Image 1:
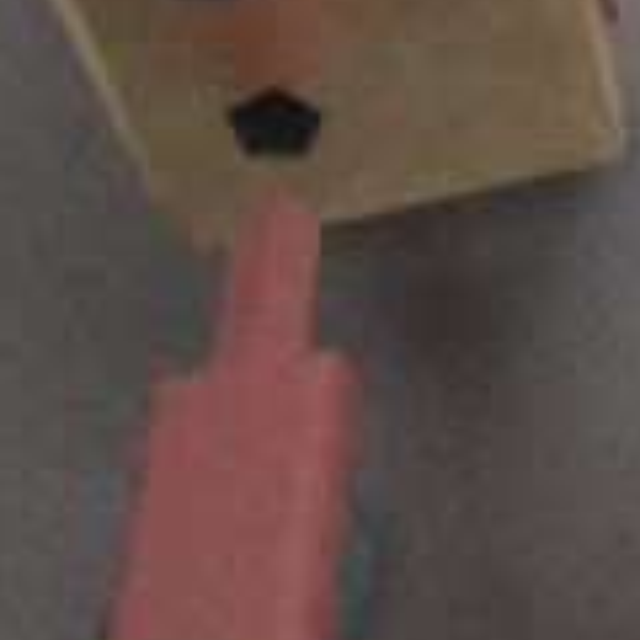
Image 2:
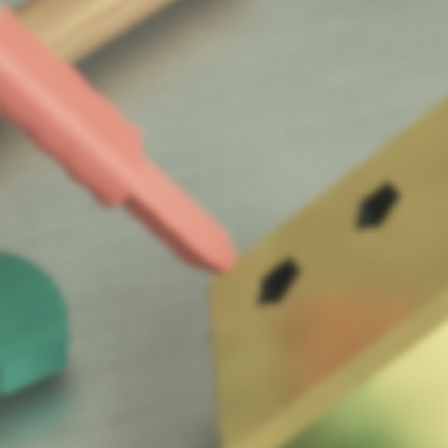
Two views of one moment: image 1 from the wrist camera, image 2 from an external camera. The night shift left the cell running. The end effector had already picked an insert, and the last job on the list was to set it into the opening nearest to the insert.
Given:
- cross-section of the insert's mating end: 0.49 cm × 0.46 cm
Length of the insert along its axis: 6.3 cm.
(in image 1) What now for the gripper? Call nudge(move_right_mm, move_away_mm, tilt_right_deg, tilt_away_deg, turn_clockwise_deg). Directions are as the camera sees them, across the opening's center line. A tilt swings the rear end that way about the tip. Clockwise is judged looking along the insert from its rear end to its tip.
nudge(-0.6, -1.8, 5, -2, 5)
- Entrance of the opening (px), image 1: x=275, y=125
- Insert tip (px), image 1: x=284, y=204
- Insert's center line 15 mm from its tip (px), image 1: x=253, y=410
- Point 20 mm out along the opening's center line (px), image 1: x=268, y=385
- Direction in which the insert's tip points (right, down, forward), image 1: [0.11, -0.65, 0.76]
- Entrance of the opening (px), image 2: x=277, y=282
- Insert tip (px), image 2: x=228, y=265
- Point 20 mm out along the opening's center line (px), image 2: x=128, y=157
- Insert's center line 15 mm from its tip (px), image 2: x=115, y=163
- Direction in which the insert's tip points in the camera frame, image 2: [0.71, 0.68, 0.20]
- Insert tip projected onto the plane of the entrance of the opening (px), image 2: x=262, y=294
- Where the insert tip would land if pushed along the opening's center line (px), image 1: x=285, y=149
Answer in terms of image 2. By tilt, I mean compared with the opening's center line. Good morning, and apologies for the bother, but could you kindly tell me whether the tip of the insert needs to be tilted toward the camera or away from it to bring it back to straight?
Away
